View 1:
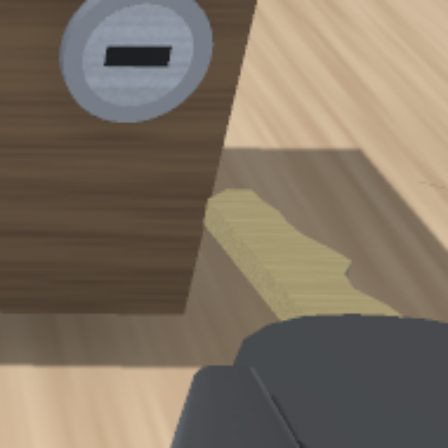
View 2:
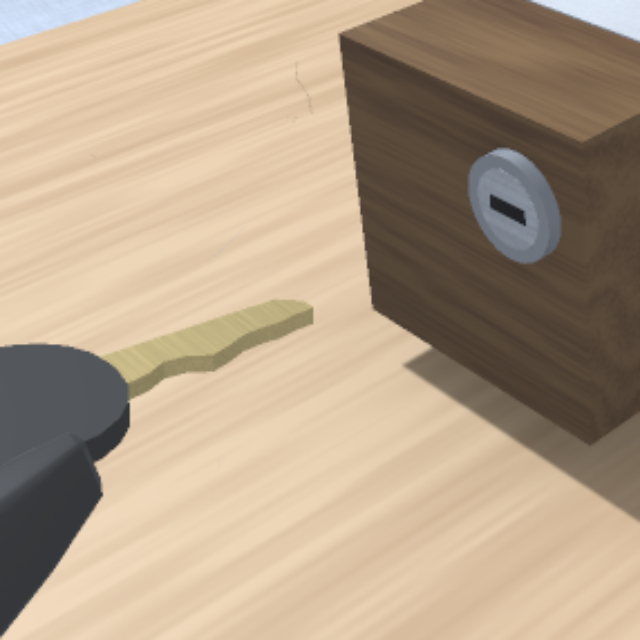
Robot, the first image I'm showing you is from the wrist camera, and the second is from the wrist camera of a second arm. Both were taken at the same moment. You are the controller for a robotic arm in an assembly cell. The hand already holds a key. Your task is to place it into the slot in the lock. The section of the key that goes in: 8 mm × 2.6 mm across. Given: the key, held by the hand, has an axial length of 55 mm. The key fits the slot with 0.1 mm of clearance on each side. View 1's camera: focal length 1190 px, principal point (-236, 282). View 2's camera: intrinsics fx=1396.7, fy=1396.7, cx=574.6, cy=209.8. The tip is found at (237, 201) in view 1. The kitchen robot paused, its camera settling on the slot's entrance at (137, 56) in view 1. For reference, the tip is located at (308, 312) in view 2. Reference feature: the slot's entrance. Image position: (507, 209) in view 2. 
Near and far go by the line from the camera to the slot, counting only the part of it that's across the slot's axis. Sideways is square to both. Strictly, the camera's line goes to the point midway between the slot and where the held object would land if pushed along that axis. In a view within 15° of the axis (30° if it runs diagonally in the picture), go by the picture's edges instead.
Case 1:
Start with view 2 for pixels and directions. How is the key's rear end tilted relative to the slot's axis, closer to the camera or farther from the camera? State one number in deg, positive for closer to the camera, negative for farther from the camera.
5
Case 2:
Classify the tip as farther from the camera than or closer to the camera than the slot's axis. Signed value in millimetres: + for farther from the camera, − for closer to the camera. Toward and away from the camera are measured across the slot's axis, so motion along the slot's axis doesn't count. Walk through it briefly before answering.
View 2: tip at (308, 312), slot at (507, 209)
View 1: tip at (237, 201), slot at (137, 56)
Let g be the gap along the axis, d the offset away from view 2's camera, and s the offset downward in view 2
s ≈ -0.3 mm
In view 2 it looks 31.7 mm out along the axis: 0.83 g + 0.56 d = 31.7
In view 1 it looks 0.9 mm across the axis (right is positive): -1.0 d + 0.04 s = 0.9
Solving: g = 38.8 mm, d = -0.9 mm
Answer: -0.9
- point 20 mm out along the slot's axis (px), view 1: (179, 125)
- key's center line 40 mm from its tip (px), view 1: (418, 402)
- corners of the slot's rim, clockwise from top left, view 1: (106, 45), (172, 46), (167, 66), (103, 66)
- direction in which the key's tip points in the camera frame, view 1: [0.04, -0.41, 0.91]
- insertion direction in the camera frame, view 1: [0.02, -0.55, 0.83]
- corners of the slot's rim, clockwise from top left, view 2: (489, 193), (525, 211), (525, 226), (490, 208)
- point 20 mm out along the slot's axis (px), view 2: (410, 260)
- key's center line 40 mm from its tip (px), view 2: (36, 405)
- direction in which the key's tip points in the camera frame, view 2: [0.71, -0.24, 0.66]
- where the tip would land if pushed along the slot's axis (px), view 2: (509, 206)
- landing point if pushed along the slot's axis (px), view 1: (143, 50)
